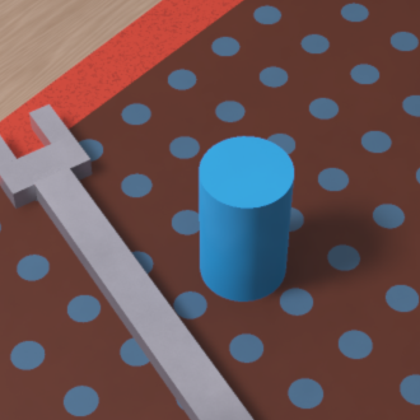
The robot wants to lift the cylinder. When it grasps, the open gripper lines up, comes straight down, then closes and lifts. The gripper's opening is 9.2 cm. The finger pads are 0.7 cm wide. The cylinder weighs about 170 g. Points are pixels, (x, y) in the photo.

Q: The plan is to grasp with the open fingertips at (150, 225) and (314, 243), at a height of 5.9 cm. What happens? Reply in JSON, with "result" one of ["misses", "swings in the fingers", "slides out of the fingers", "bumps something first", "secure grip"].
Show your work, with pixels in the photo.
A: Way in: clear.
The fingers overlap it by 2.8 cm from their tips.
They meet a corner or a slope.
That's too steep for friction to hold.
Answer: {"result": "slides out of the fingers"}
